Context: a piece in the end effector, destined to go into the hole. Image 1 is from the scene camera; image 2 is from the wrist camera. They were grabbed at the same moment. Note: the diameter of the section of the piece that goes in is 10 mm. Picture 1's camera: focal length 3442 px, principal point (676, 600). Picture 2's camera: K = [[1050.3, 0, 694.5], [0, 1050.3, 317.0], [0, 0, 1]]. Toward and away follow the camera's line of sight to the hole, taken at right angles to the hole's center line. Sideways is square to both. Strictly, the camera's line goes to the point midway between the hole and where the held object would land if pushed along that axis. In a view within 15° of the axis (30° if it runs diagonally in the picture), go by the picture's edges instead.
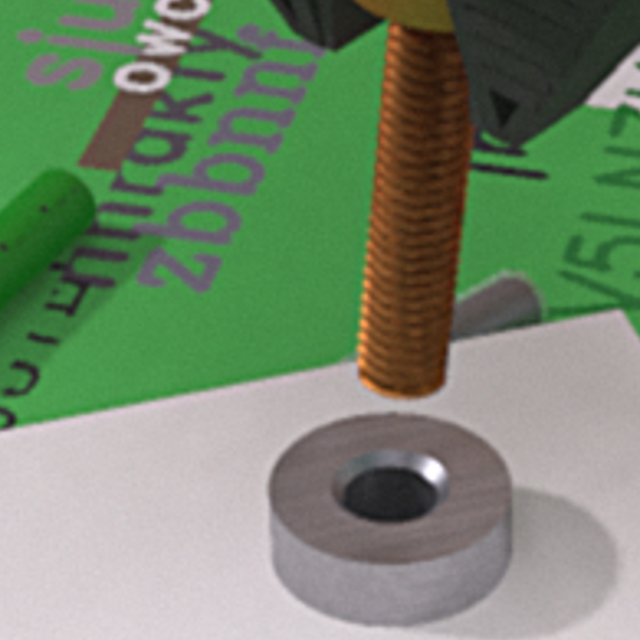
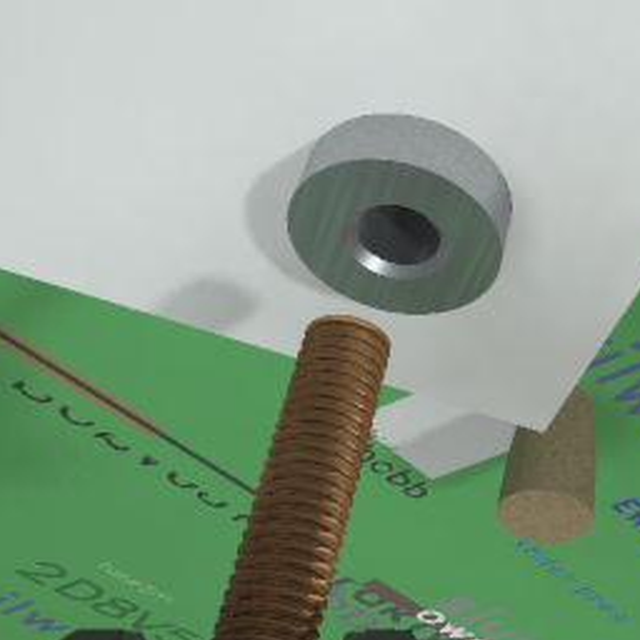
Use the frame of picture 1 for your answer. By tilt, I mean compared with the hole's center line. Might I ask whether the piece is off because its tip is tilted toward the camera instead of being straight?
Yes
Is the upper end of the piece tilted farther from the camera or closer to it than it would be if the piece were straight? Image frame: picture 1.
farther
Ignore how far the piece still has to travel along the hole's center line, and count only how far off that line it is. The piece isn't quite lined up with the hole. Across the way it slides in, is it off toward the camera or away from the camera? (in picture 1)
toward
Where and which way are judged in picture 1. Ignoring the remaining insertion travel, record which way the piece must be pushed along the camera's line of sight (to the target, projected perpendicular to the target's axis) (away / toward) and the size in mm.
Away, 1.5 mm
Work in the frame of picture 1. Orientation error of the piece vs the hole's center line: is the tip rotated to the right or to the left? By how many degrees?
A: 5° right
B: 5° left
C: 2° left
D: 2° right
B
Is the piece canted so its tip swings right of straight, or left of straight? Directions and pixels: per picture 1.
Left
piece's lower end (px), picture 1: (401, 377)
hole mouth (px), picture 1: (390, 486)
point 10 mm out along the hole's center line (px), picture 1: (389, 415)
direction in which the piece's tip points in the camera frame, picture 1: [-0.13, 0.80, 0.59]
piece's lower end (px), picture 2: (349, 337)
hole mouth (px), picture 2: (396, 242)
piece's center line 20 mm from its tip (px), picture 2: (306, 491)
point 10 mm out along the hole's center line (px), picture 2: (378, 299)
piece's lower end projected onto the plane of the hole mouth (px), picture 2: (380, 242)
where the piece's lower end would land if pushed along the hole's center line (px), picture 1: (402, 494)
